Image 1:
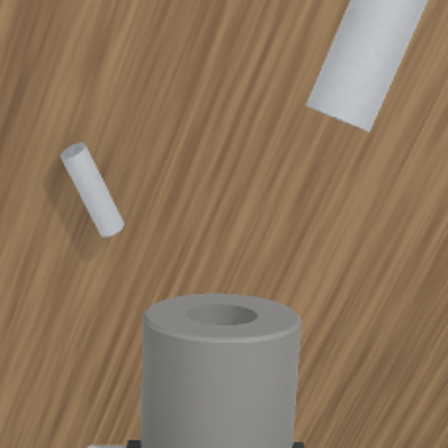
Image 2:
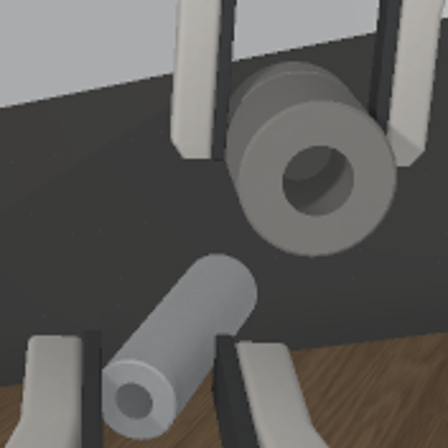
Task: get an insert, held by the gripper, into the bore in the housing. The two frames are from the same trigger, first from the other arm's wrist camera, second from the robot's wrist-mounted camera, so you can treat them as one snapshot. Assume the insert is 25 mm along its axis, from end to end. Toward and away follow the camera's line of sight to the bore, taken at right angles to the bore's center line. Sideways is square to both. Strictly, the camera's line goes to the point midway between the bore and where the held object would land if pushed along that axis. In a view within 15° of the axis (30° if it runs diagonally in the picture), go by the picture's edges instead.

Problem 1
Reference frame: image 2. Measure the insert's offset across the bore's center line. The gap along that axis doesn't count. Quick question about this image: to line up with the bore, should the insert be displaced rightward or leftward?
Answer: It should be displaced rightward.
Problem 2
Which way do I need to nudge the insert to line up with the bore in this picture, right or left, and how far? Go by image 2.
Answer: Right, 13.3 mm
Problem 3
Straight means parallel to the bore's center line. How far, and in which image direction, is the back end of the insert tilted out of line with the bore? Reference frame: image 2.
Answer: 21° to the left
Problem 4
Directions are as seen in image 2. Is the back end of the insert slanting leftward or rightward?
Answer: It slants leftward.
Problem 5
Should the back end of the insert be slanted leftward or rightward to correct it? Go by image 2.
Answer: It should be slanted rightward.
